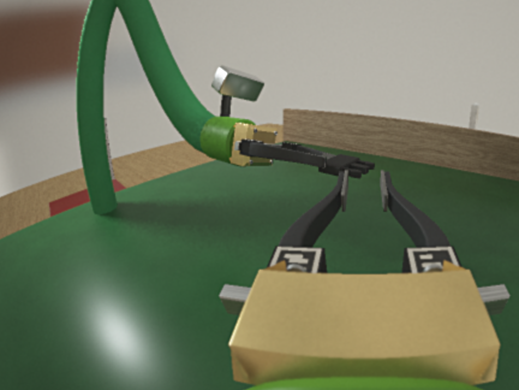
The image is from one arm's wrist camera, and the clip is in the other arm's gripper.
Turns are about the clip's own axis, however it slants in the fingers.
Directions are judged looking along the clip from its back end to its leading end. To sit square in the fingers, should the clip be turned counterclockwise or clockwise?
counterclockwise
